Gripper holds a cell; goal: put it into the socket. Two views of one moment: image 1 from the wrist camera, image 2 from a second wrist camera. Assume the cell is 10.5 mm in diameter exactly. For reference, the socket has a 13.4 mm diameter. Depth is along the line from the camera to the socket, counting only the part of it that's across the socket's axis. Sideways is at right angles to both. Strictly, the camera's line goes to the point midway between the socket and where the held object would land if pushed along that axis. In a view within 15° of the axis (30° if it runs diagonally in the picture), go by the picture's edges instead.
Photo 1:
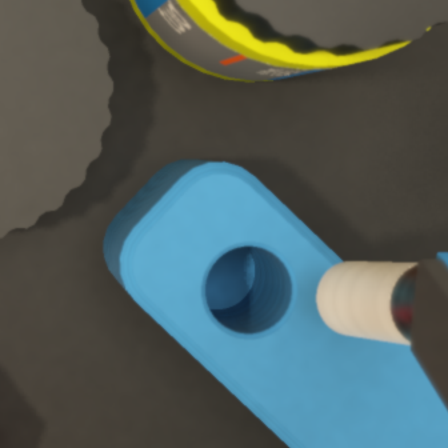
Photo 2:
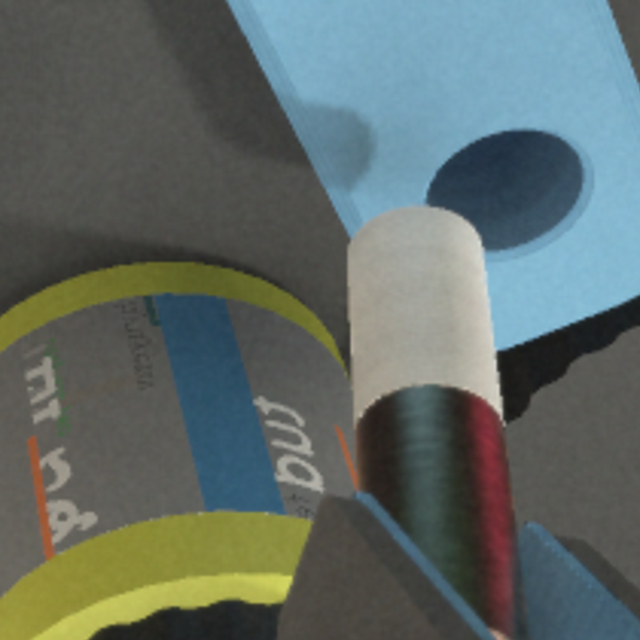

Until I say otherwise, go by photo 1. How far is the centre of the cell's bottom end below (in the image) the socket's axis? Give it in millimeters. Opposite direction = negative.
-5.7

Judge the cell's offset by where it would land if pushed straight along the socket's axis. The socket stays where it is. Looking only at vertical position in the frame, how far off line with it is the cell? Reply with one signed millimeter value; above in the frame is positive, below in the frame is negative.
+5.7 mm

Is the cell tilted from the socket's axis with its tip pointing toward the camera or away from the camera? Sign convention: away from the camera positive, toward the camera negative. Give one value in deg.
-7

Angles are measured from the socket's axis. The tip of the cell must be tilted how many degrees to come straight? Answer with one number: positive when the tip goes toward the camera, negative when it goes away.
-7°

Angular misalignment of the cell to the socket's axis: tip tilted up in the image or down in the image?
Down

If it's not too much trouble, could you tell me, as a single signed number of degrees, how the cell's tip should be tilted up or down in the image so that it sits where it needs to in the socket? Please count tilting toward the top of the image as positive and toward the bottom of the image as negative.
+9°

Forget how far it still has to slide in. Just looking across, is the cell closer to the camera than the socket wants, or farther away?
farther away
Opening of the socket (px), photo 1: (249, 290)
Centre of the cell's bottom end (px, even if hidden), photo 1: (349, 298)
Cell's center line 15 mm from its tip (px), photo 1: (402, 303)
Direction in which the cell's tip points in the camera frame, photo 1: [-0.22, 0.08, 0.97]
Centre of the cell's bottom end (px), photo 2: (413, 252)
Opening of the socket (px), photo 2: (506, 197)
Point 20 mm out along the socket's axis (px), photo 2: (579, 347)
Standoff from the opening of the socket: 11.4 mm
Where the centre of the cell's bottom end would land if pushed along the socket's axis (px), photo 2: (380, 170)
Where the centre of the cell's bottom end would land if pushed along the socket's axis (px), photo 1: (327, 288)

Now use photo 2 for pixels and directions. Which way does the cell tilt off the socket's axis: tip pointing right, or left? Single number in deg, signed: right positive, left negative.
11
